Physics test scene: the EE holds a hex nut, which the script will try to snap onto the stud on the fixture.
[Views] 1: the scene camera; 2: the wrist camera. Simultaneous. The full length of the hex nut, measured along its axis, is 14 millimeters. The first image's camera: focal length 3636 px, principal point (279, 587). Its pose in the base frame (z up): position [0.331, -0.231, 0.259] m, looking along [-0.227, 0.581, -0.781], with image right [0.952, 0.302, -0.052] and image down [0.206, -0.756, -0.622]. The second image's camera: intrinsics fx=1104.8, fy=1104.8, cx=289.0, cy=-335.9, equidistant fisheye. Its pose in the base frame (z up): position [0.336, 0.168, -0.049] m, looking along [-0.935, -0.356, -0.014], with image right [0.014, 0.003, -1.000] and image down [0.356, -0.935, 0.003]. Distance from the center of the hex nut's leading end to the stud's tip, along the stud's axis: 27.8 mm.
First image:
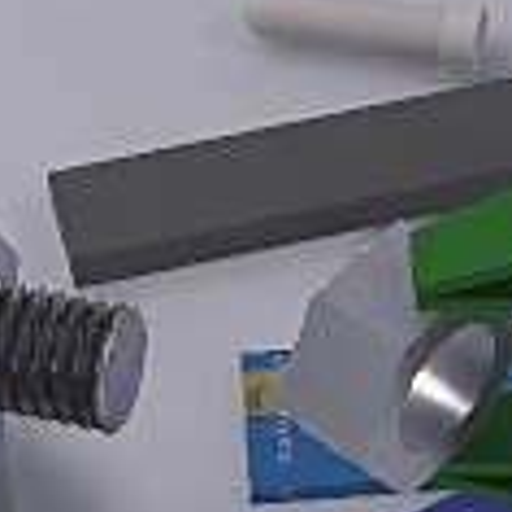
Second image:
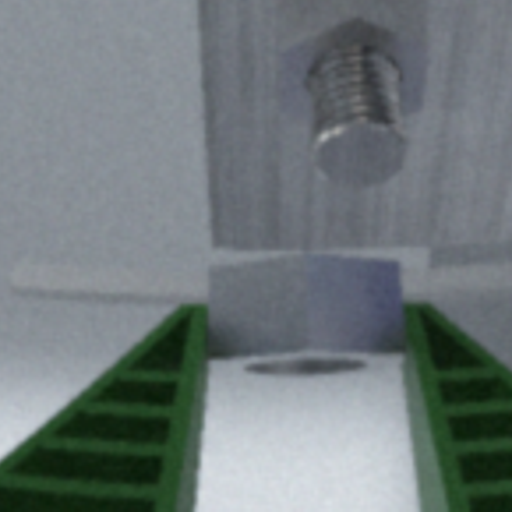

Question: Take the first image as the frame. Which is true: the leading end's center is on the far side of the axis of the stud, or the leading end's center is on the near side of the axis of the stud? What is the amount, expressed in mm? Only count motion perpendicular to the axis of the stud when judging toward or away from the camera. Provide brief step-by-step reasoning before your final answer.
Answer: The first image: leading end at (357, 330), stud at (126, 371)
The second image: leading end at (302, 275), stud at (361, 158)
Let g be the gap along the axis, d the offset away from the first image's camera, and s the offset downward in the first image
s ≈ -10.0 mm
In the first image it looks 25.3 mm out along the axis: 0.96 g + 0.28 d = 25.3
In the second image it looks -9.5 mm across the axis (right is positive): 0.83 d + 0.56 s = -9.5
Solving: g = 27.7 mm, d = -4.7 mm
Answer: near side, 4.7 mm
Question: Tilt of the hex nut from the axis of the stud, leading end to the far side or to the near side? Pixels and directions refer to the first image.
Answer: far side
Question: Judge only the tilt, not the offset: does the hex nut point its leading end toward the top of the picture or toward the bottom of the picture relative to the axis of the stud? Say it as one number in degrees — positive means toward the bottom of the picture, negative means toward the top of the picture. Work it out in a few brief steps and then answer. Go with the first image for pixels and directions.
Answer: Leading end at (357, 330)
10 mm back along its center line: (423, 373)
If it were straight, that would be at (440, 347)
The difference has a component of 28.6 px toward the bottom of the picture
At about 8.79 px/mm, that's 28.6 / 8.79 = 3.3 mm
Its back end leans asin(3.3 / 10) = 19° that way, so its leading end points toward the top of the picture
Answer: -19
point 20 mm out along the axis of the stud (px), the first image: (286, 404)
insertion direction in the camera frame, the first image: [-0.95, -0.21, 0.23]
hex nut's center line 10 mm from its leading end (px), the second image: (305, 343)
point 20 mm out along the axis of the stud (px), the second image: (369, 252)
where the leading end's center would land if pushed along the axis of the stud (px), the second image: (298, 140)
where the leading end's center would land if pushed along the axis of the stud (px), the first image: (132, 285)
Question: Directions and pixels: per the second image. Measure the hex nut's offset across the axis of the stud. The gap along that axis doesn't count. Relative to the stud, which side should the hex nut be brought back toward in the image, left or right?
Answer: Right
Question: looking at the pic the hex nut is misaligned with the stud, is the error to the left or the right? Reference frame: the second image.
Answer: to the left
